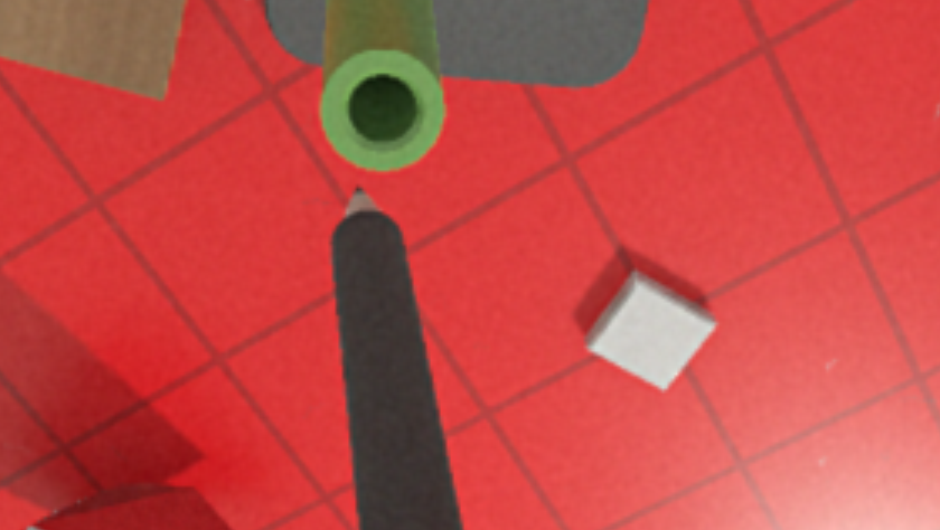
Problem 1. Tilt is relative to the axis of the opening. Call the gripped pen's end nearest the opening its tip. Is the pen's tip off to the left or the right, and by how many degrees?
The left, 3°
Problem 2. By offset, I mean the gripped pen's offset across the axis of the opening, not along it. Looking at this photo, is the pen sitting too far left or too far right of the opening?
It's sitting too far left.
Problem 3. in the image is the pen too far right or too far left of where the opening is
too far left
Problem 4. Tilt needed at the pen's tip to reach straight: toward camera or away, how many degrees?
Toward, 4°
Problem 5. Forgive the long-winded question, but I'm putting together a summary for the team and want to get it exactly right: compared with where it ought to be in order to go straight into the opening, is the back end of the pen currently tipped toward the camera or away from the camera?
Toward
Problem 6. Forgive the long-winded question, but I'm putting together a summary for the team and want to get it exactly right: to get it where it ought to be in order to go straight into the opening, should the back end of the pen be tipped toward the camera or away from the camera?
Away
